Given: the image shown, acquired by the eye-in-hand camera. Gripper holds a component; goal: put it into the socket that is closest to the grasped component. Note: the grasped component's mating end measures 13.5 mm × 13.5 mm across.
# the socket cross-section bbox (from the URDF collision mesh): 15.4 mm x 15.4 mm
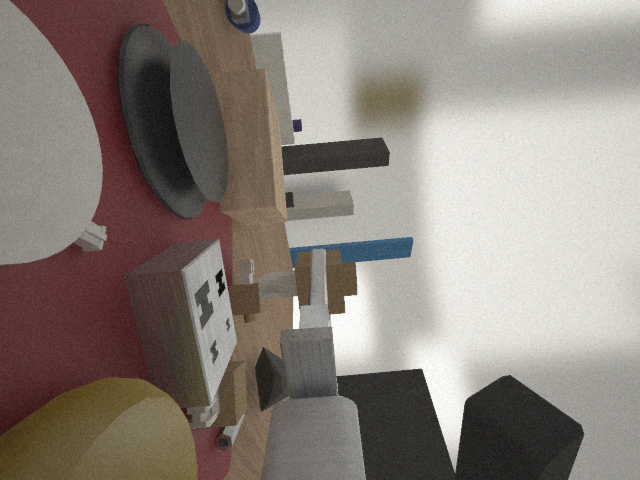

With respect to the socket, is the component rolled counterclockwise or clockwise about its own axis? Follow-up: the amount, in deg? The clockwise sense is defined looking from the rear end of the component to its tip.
2 degrees counterclockwise

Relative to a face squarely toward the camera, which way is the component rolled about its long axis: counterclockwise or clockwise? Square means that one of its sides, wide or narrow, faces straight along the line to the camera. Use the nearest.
Counterclockwise

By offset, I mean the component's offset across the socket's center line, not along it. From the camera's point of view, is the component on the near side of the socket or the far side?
The far side.

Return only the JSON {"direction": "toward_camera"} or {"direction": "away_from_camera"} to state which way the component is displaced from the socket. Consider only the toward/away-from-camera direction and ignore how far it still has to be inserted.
{"direction": "away_from_camera"}

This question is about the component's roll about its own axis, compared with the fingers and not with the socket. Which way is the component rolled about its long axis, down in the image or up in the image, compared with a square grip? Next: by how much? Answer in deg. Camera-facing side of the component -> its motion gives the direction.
7 degrees up

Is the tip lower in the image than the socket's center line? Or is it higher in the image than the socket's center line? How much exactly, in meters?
0.0047 m lower

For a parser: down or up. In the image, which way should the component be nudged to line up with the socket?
up
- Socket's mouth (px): x=220, y=282
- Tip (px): x=260, y=285
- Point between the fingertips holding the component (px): x=320, y=277
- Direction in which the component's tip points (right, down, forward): [-1.00, 0.08, 0.03]
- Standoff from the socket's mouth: 0.0250 m
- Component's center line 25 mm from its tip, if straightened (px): x=296, y=282
